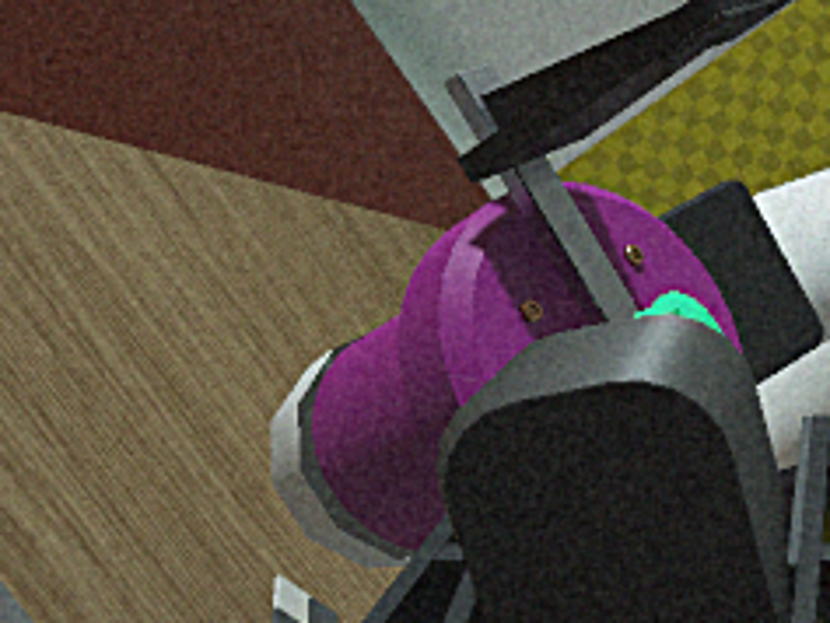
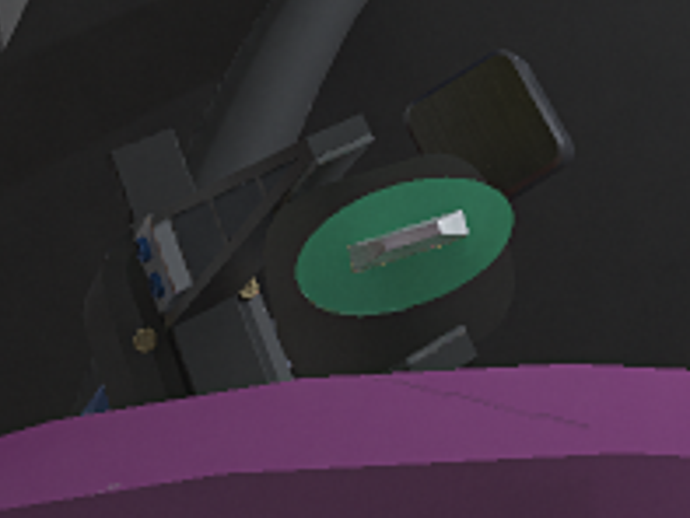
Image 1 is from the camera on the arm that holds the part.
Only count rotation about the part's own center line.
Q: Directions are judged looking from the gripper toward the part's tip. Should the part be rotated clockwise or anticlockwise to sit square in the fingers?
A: Clockwise
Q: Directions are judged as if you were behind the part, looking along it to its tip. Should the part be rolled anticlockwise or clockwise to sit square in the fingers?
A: Clockwise
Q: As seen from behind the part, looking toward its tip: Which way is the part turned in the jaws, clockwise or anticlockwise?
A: Anticlockwise
